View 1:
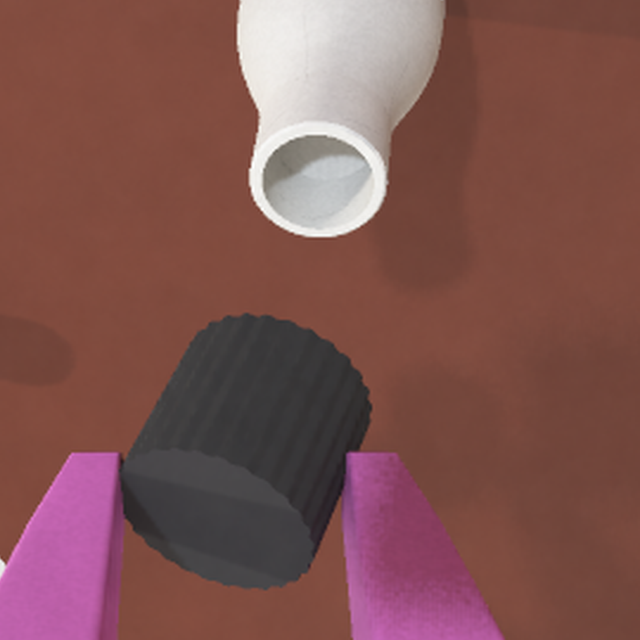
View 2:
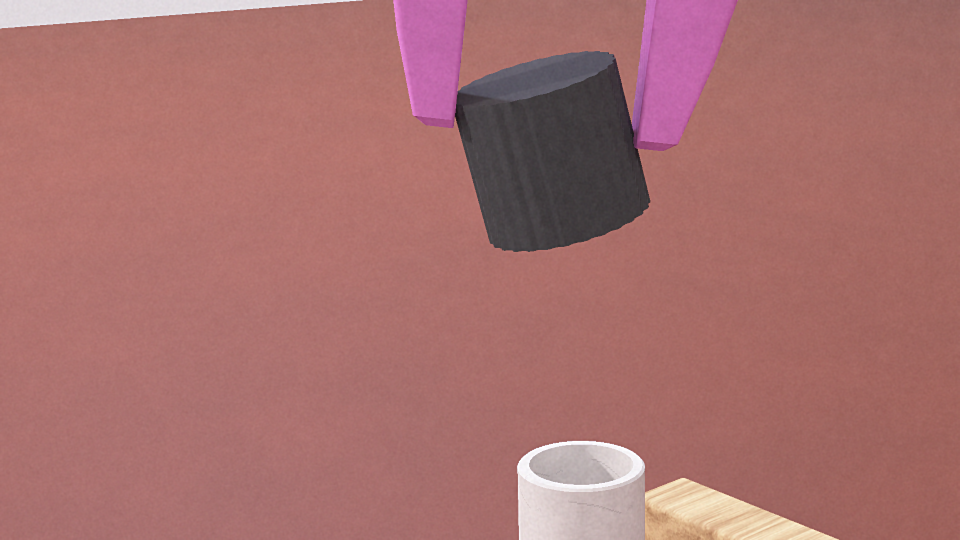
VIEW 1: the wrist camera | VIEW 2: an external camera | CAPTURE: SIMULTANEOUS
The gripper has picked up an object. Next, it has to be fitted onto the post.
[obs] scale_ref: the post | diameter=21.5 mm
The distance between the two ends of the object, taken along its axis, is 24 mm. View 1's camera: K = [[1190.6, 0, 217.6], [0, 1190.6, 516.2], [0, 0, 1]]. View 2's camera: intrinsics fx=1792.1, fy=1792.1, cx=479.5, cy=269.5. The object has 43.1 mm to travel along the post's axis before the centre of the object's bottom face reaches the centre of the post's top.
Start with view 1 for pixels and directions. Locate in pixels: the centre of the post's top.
(317, 183)

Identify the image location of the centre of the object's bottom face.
(277, 389)

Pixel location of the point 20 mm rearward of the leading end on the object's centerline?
(224, 499)

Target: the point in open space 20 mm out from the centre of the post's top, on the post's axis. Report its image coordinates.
(305, 267)

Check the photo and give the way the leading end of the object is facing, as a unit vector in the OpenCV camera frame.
[0.36, -0.75, 0.55]

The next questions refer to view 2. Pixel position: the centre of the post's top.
(581, 464)

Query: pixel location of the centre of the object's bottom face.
(569, 219)

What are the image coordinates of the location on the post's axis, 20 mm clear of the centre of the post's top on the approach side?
(580, 351)

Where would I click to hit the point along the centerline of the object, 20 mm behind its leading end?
(538, 101)

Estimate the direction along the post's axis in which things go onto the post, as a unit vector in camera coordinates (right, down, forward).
[0.02, 0.96, 0.29]

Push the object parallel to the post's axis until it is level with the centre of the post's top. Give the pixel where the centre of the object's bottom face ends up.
(571, 468)

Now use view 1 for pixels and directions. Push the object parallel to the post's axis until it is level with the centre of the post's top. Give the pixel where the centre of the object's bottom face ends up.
(306, 193)

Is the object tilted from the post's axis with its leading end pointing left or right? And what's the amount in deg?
right, 13°

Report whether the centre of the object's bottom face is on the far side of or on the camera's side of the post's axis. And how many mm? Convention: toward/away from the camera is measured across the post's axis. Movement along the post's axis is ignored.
far side, 2 mm

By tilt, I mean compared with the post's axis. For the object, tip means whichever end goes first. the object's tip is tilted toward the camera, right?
yes

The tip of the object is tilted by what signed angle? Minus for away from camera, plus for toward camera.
+2°
